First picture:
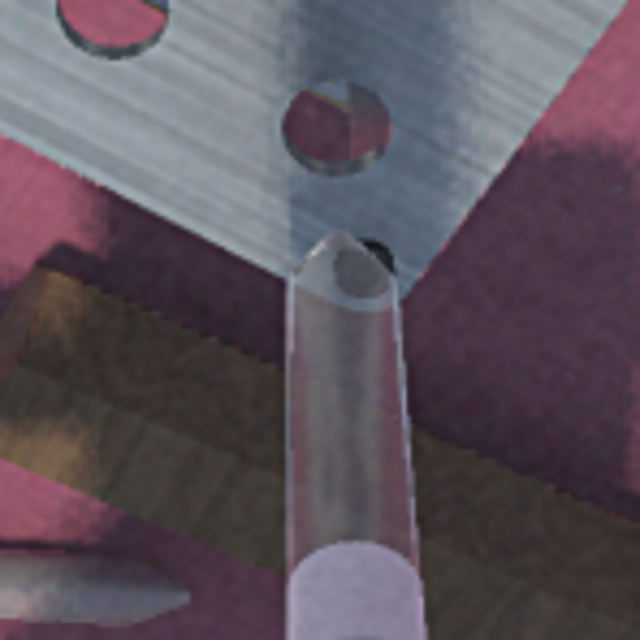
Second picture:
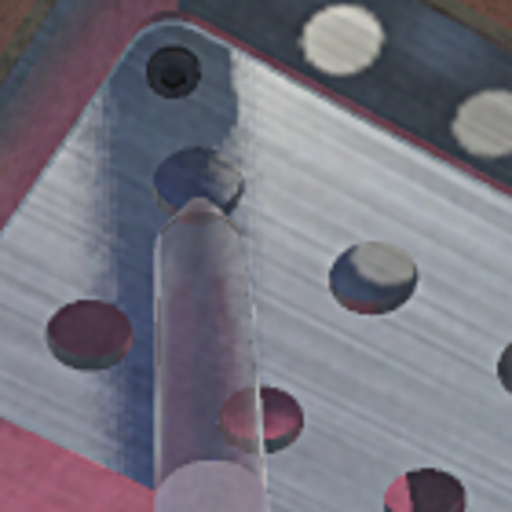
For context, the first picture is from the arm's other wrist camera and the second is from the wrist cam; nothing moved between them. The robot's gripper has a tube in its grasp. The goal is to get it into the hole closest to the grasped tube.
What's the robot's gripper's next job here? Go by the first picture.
Move the tube 0.0048 m toward the camera. Then push it straight in.
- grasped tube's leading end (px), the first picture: [339, 242]
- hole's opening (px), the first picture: [336, 129]
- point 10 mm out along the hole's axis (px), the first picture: [339, 184]
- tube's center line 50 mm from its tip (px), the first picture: [355, 623]
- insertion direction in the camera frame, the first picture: [0.00, -0.47, 0.88]
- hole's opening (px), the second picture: [197, 186]
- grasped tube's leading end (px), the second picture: [199, 206]
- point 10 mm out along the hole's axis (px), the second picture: [199, 235]
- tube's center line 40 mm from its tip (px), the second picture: [209, 451]
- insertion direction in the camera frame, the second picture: [0.00, -0.47, 0.88]
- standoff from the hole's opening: 0.0118 m
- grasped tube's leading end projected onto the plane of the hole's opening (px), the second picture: [197, 149]
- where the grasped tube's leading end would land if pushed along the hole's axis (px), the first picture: [336, 174]
